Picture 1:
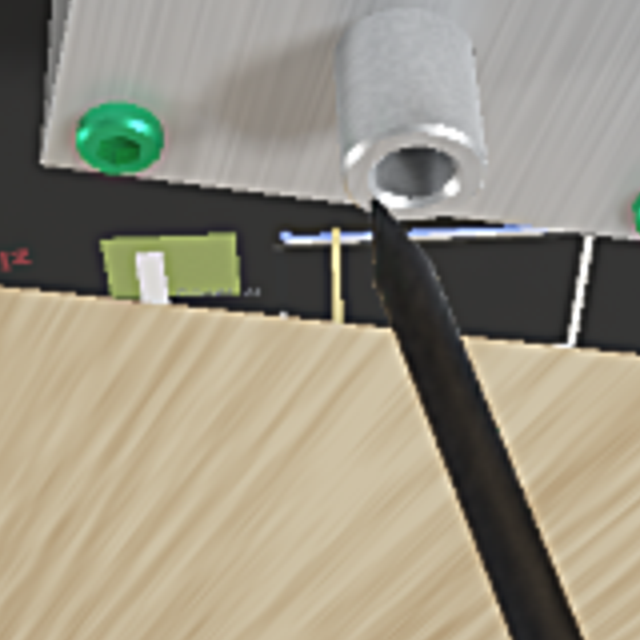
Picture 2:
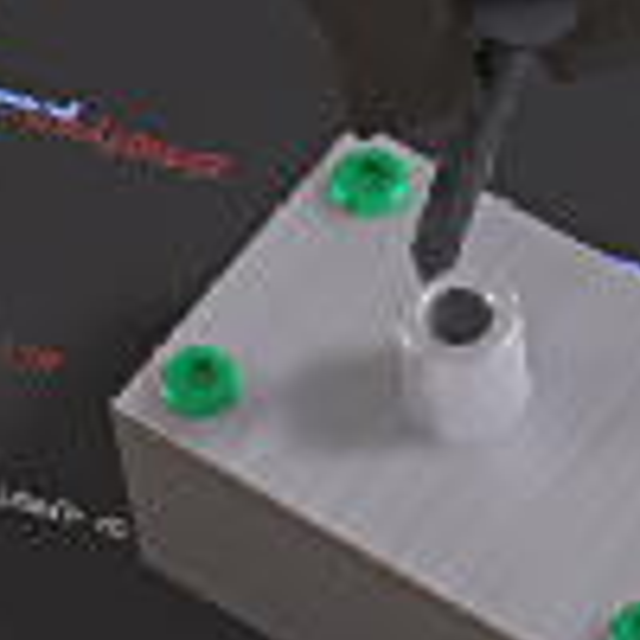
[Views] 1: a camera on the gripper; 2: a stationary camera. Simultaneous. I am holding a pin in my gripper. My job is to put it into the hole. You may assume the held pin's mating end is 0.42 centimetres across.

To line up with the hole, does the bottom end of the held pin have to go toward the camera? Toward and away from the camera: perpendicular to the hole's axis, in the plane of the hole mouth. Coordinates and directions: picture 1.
no

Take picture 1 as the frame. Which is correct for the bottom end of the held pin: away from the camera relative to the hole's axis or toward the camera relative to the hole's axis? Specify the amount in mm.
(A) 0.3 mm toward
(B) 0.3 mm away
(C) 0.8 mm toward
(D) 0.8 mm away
C

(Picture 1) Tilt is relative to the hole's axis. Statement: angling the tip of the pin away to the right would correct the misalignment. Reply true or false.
true

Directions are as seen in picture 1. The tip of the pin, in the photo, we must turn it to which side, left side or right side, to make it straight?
right

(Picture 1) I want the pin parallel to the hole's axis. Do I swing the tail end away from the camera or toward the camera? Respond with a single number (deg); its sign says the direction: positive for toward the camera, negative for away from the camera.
+6

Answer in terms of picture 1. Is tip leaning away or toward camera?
toward
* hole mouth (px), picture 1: (414, 177)
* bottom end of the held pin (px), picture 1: (374, 200)
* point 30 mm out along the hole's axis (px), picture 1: (452, 555)
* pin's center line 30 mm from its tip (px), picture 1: (526, 585)
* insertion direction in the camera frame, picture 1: [-0.07, -0.79, 0.61]
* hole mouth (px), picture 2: (457, 313)
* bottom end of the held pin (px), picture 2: (424, 282)
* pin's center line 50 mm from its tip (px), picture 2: (514, 17)
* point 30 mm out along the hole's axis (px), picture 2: (433, 104)
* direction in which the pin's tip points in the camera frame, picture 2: [-0.16, 0.41, 0.90]
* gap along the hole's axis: 2.4 mm
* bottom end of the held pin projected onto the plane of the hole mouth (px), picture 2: (426, 298)
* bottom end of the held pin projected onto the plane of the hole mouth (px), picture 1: (372, 174)
